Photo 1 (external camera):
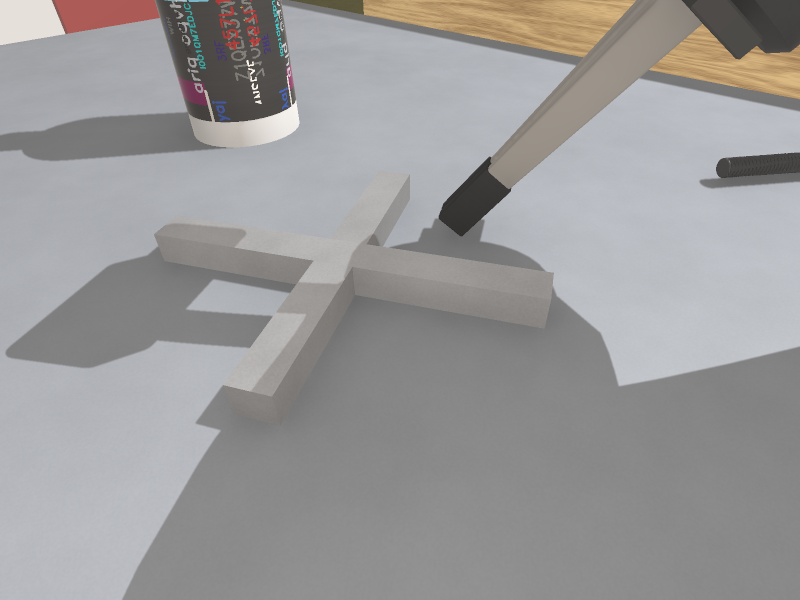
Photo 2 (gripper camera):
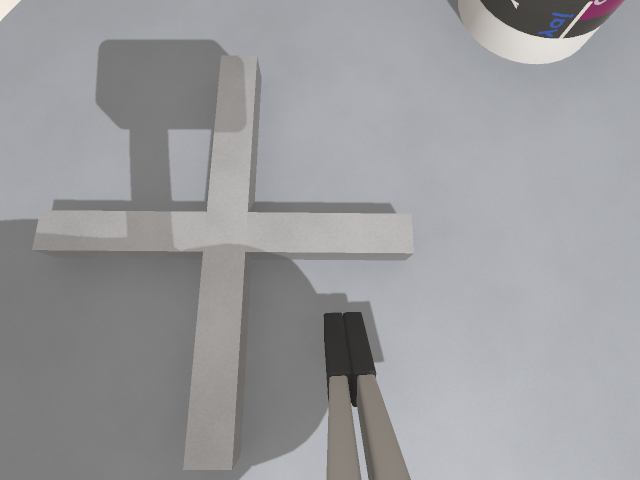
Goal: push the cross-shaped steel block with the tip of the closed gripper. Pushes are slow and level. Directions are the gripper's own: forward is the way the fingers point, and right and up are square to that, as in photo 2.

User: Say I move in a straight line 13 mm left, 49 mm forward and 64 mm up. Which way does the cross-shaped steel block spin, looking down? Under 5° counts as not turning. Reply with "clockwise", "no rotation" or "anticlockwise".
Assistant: anticlockwise
